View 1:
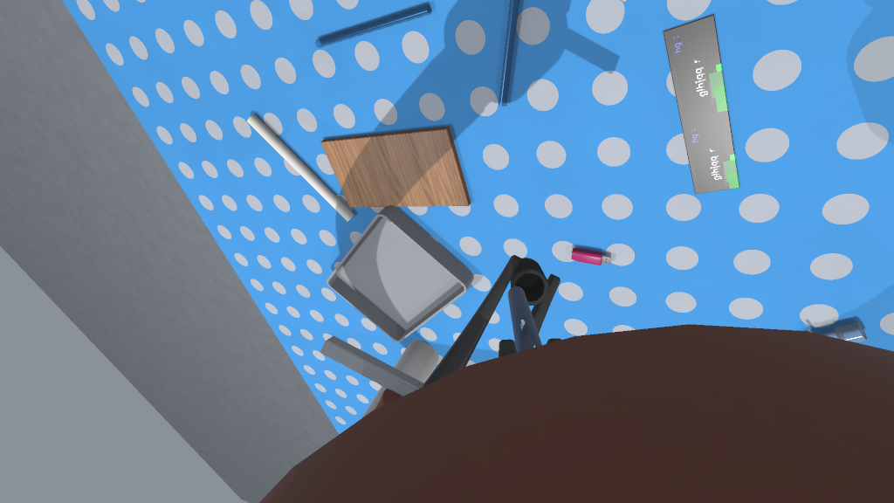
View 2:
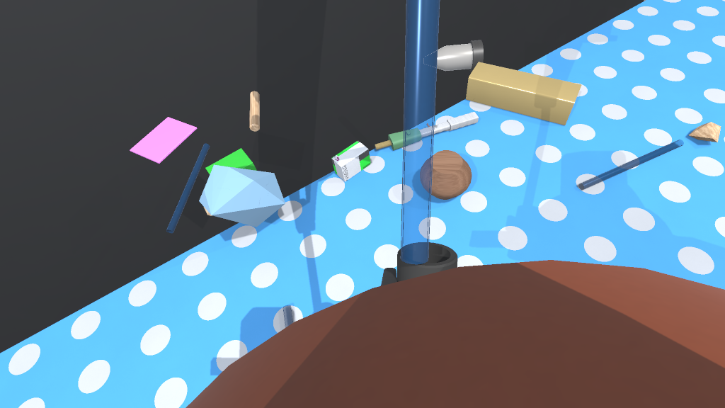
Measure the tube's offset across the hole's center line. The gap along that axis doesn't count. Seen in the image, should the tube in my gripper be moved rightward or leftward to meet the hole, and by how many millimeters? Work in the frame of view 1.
Rightward, 5.1 mm
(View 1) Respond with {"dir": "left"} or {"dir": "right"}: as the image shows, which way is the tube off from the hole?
{"dir": "left"}
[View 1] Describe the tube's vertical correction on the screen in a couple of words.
Move it up
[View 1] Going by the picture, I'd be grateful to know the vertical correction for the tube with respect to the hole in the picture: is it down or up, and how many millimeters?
Up, 2.6 mm
